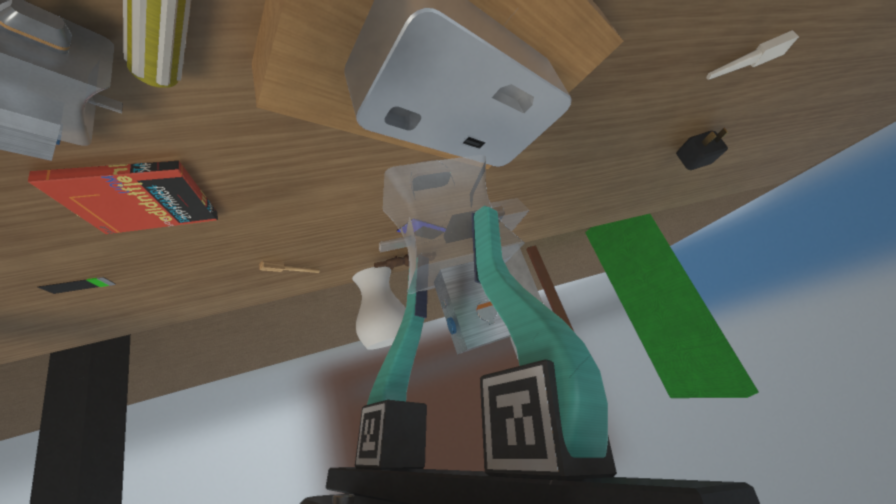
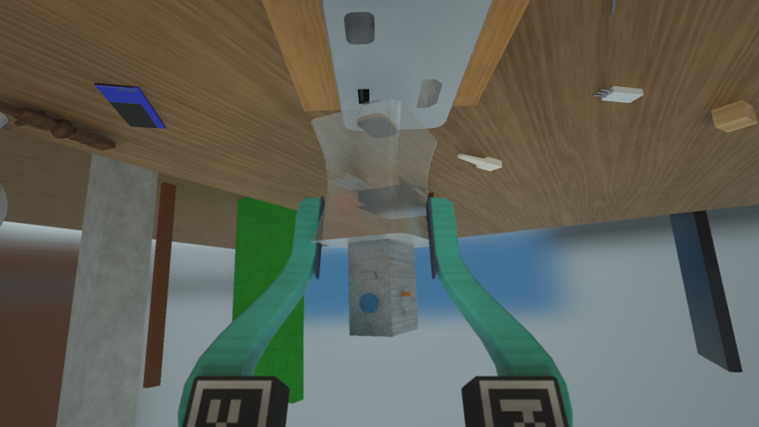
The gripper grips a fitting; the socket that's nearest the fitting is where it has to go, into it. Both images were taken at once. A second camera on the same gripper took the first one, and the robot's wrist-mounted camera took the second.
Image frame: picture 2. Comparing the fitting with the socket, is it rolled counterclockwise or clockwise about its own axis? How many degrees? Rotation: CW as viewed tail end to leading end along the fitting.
counterclockwise, 26°
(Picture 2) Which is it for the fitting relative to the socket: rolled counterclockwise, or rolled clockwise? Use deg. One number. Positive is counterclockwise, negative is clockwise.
+26
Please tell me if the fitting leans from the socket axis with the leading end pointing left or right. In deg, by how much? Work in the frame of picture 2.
0°
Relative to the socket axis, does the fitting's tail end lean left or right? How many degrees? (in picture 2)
0°
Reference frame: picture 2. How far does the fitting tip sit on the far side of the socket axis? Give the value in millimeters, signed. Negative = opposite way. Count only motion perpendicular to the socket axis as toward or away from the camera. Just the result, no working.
-1.5
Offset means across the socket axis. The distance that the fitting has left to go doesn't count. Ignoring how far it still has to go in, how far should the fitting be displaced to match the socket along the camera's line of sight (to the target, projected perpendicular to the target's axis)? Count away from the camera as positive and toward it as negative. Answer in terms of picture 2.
+1.5 mm
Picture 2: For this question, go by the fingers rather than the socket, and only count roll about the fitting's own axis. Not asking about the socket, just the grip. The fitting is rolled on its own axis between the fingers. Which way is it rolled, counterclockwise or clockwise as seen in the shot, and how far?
Counterclockwise, 26°
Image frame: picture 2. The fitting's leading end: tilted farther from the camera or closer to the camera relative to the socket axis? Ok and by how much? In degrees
closer, 2°
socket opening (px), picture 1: (403, 119)
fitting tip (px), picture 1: (425, 166)
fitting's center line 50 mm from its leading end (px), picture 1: (472, 294)
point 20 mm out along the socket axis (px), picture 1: (415, 157)
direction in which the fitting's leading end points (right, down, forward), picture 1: [-0.32, -0.89, 0.33]
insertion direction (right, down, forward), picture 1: [-0.30, -0.89, 0.35]
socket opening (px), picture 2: (359, 29)
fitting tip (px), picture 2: (377, 108)
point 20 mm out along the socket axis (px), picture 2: (361, 85)
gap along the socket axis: 28.7 mm
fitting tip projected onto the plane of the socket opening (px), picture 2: (374, 25)
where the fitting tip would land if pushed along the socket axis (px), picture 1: (406, 109)
